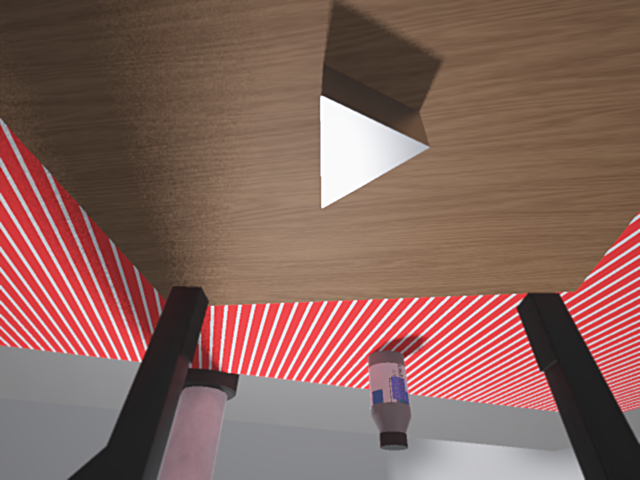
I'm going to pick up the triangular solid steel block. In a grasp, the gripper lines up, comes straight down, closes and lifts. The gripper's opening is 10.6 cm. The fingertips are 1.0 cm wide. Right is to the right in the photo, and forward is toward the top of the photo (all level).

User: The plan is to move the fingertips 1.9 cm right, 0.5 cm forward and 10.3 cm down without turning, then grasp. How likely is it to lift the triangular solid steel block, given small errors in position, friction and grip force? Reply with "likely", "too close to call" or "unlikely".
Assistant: too close to call

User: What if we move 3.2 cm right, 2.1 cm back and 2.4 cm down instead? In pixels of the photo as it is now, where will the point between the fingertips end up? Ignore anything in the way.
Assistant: (429, 275)

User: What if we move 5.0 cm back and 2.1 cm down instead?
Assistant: (349, 312)

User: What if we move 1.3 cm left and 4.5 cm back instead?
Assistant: (321, 349)

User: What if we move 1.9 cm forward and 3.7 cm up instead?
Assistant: (375, 395)
